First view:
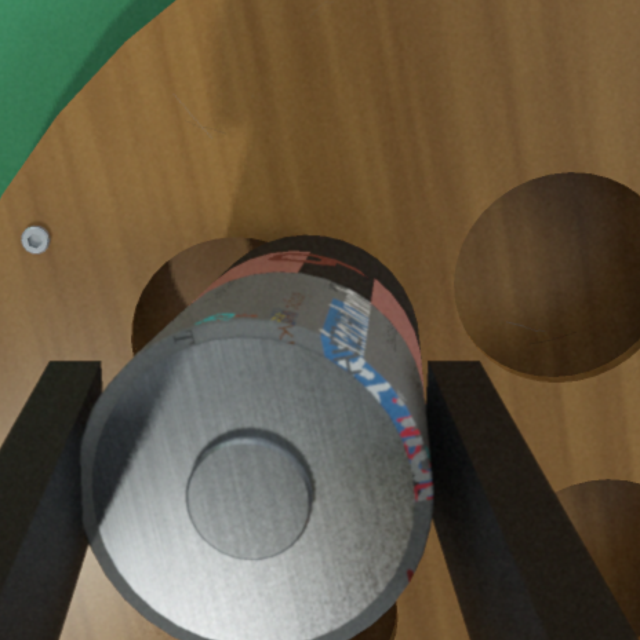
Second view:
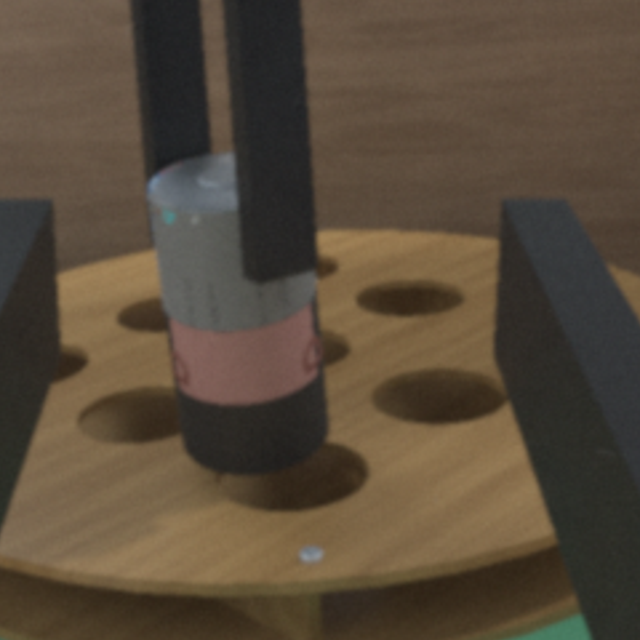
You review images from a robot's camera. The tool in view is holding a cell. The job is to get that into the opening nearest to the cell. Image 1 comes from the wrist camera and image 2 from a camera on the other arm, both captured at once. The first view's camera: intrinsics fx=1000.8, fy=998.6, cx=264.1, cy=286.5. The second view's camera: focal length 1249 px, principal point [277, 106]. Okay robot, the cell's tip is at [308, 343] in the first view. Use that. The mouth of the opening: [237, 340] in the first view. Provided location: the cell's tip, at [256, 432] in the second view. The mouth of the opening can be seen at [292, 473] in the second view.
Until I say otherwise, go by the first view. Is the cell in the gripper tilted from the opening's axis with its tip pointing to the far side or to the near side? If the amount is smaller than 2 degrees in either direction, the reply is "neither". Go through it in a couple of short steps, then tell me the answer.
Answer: Tip at [308, 343]
50 mm back along its center line: [265, 455]
If it were straight, that would be at [316, 503]
The difference has a component of 42.0 px to the near side
At about 8.88 px/mm, that's 42.0 / 8.88 = 4.7 mm
Its rear end leans asin(4.7 / 50) = 5° that way, so its tip points to the far side
=> far side

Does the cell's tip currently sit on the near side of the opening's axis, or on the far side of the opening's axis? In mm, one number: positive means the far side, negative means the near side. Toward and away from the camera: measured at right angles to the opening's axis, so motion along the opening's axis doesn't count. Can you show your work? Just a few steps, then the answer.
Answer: The first view: tip at [308, 343], opening at [237, 340]
The second view: tip at [256, 432], opening at [292, 473]
Let g be the gap along the axis, d the offset away from the first view's camera, and s the offset to the right in the first view
s ≈ 11.0 mm
In the first view it looks -1.4 mm out along the axis: 0.33 g + 0.94 d - 0.1 s = -1.4
In the second view it looks 9.3 mm out along the axis: 0.89 g + 0.22 d + 0.39 s = 9.3
Solving: g = 6.3 mm, d = -2.5 mm
=> -2.5

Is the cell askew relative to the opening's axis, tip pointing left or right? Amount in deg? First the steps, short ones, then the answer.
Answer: Tip at [308, 343]
50 mm back along its center line: [265, 455]
If it were straight, that would be at [316, 503]
The difference has a component of 53.5 px left
At about 9.8 px/mm, that's 53.5 / 9.8 = 5.5 mm
Its rear end leans asin(5.5 / 50) = 6° that way, so its tip points right
=> right, 6 degrees

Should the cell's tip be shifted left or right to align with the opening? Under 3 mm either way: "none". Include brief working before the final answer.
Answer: Tip at [308, 343], opening at [237, 340]
Gap along the axis ≈ 6.2 mm
Pushed straight in, it lands at [308, 330]
Its miss has a component of 70.2 px right
Scale that way ≈ 6.38 px/mm
Offset = 70.2 / 6.38 = 11.0 mm
=> left
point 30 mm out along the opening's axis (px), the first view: [224, 417]
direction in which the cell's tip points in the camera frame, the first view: [0.13, -0.17, 0.98]
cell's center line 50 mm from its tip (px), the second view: [232, 227]
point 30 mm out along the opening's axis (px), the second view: [283, 342]
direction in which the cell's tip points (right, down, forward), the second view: [0.10, 0.94, 0.32]
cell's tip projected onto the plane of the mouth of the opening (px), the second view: [258, 458]
